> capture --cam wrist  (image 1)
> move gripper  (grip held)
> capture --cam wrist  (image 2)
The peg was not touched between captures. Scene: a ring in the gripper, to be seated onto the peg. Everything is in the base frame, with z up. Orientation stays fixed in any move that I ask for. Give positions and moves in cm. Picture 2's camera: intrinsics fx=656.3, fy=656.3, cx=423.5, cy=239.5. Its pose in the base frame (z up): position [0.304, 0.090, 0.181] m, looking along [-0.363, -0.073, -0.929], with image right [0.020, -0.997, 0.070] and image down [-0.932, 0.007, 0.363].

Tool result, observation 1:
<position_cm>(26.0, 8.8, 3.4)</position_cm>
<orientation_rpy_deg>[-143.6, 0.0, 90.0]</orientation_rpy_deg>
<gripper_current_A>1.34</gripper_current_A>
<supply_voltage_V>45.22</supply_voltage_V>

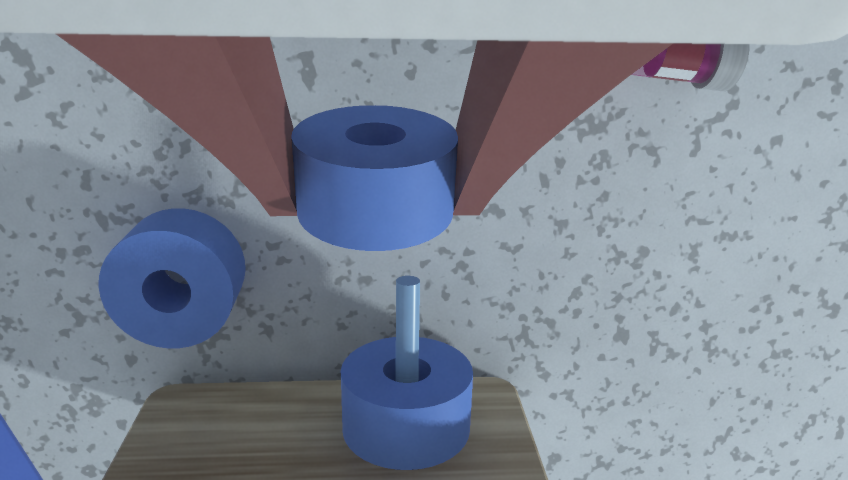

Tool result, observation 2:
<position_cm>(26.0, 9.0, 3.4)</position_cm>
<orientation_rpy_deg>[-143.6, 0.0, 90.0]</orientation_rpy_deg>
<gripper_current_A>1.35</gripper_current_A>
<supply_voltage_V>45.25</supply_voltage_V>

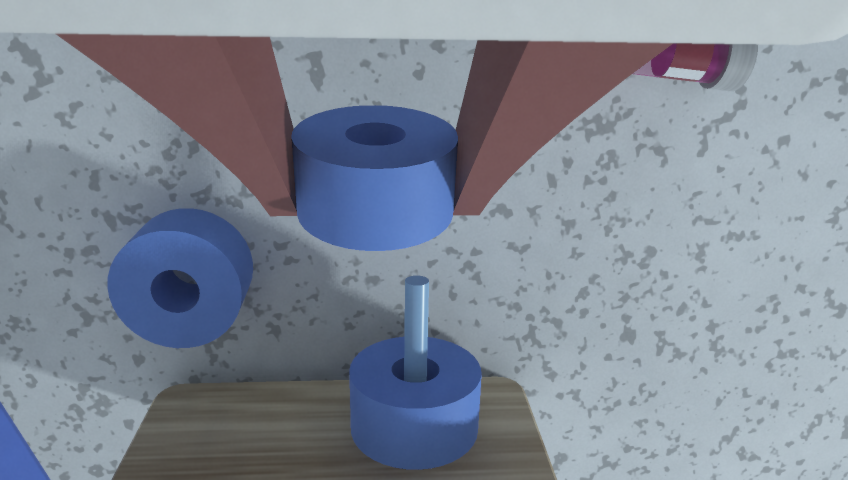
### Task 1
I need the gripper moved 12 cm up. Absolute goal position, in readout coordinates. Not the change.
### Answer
(26.0, 9.0, 15.4)
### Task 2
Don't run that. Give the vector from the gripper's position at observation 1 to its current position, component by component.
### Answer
(0.0, 0.2, 0.0)
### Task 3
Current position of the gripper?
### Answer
(26.0, 9.0, 3.4)
